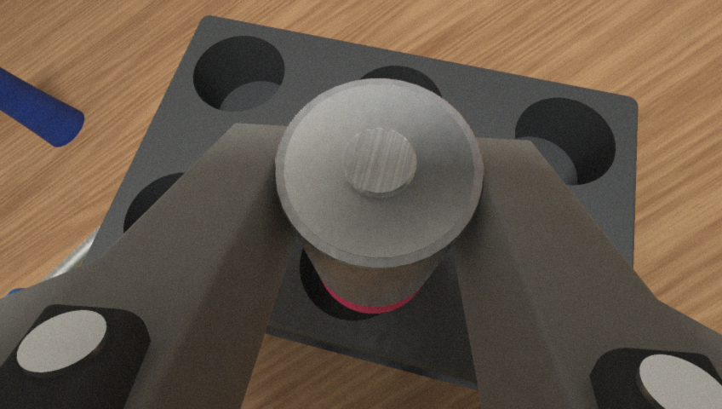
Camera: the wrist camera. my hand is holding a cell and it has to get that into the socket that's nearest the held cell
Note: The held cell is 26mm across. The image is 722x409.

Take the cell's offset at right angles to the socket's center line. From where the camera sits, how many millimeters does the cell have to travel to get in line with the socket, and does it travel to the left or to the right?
4.6 mm, to the left
